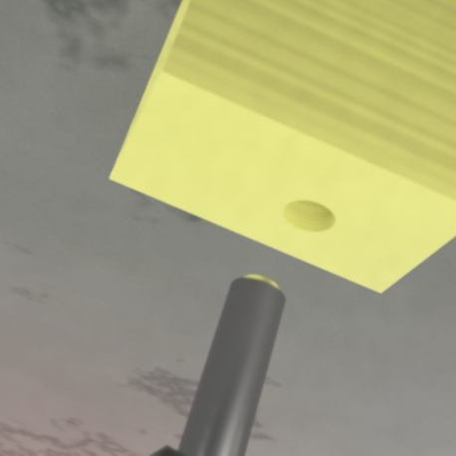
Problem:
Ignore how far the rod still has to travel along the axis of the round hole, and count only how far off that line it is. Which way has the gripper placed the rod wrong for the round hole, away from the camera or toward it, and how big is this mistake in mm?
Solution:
Toward the camera, 3.3 mm.
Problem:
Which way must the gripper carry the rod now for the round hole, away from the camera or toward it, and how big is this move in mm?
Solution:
Away from the camera, 3.3 mm.
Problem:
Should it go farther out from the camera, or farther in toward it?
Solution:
Farther out from the camera, 3.3 mm.
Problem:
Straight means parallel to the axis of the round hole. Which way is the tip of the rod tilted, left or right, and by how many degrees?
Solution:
Right, 3 degrees
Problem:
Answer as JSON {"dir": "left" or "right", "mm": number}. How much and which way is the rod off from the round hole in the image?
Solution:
{"dir": "left", "mm": 4.0}
